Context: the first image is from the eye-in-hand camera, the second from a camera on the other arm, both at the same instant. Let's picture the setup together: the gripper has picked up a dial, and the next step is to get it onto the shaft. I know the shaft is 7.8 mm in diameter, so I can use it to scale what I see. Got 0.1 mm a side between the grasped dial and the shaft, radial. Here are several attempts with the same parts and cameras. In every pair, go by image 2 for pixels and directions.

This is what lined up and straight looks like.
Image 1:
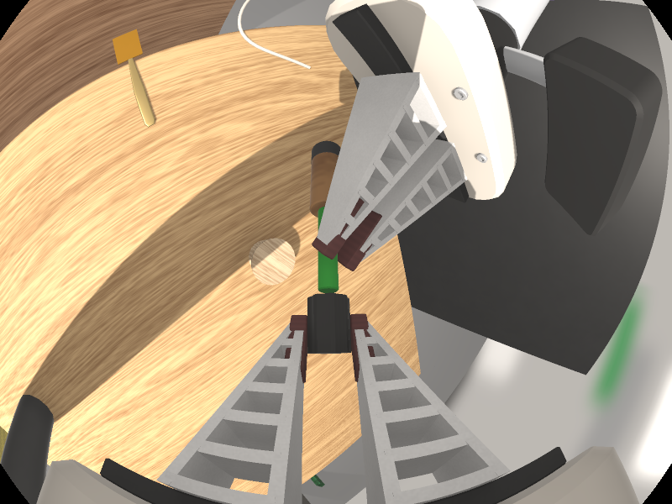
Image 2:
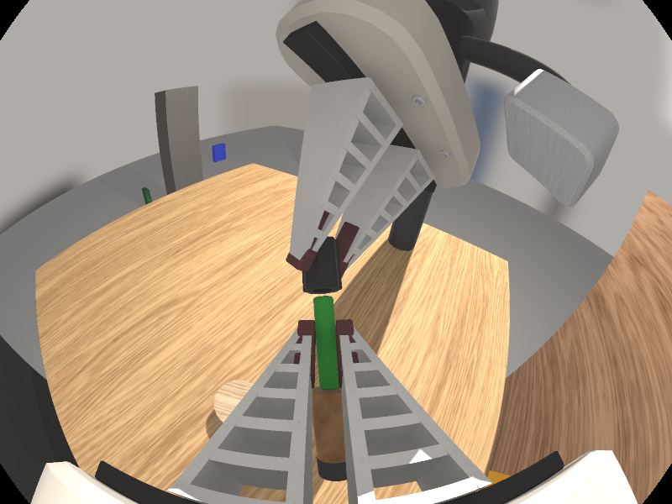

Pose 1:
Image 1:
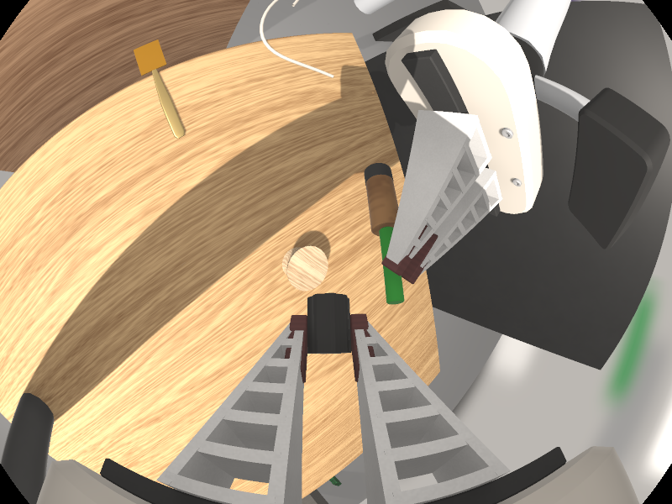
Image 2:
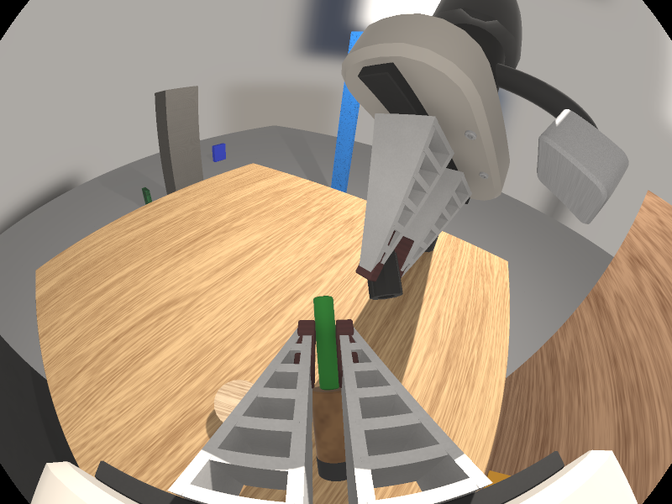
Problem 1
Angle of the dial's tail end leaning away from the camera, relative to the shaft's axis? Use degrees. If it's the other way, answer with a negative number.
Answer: 0

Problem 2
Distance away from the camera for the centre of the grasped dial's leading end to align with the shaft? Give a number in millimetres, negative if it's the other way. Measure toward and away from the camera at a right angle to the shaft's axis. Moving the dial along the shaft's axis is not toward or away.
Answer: -17

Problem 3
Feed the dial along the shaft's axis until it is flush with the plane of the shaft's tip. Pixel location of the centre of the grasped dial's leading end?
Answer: (386, 297)

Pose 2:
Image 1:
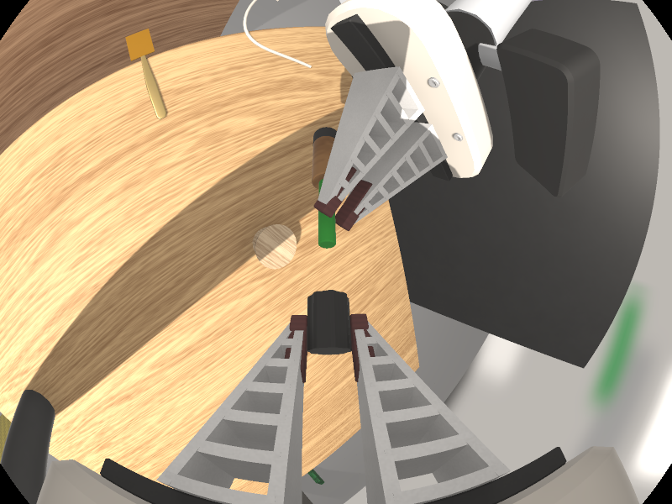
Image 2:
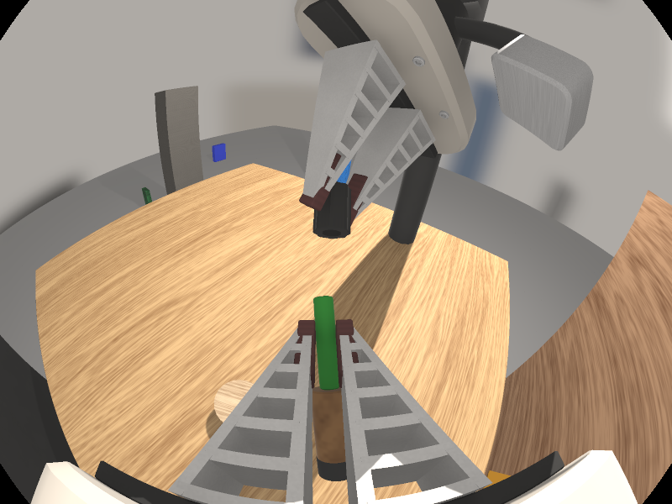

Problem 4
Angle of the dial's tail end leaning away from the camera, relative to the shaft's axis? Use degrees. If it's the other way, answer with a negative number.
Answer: -5

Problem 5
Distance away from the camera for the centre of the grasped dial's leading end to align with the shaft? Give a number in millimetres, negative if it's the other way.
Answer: 4

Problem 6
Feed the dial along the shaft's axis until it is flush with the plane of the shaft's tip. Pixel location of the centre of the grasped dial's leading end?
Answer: (336, 294)

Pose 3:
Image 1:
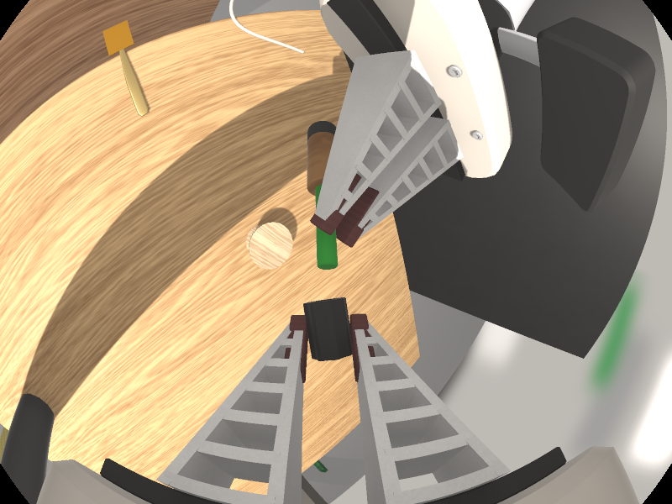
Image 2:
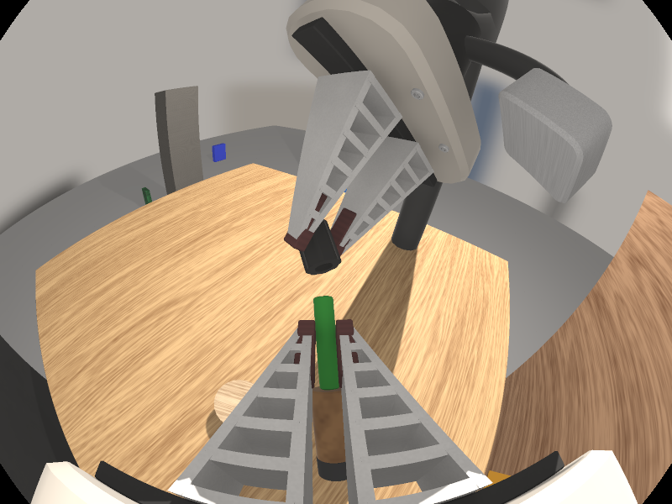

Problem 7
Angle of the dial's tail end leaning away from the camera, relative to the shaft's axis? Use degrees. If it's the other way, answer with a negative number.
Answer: 3

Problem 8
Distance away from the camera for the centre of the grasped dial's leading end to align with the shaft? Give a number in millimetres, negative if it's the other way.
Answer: -1

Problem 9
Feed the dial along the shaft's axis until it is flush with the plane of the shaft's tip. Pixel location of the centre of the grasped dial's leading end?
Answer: (325, 297)

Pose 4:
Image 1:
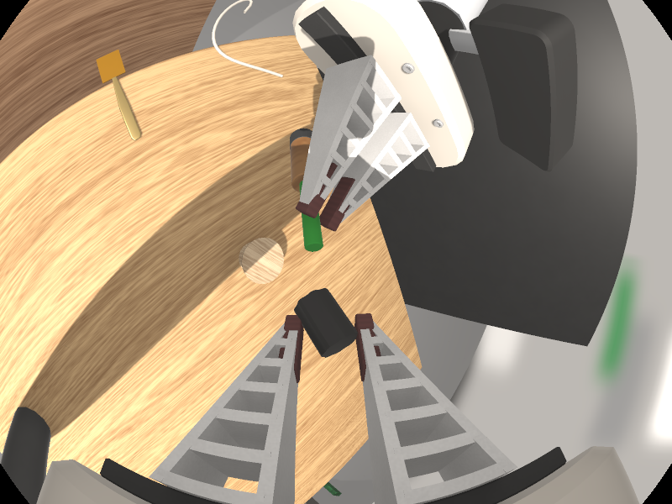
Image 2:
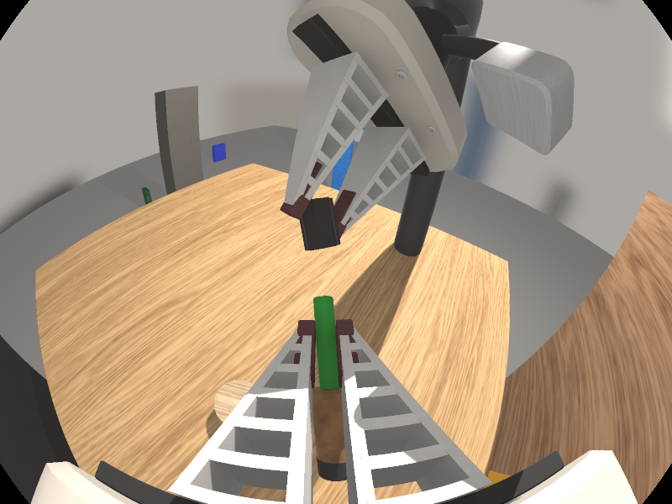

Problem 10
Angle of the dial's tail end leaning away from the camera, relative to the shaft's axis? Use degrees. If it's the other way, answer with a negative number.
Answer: -24

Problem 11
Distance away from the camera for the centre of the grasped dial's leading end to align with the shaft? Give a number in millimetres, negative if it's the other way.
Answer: -3

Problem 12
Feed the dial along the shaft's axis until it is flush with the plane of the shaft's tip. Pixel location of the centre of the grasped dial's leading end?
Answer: (326, 298)
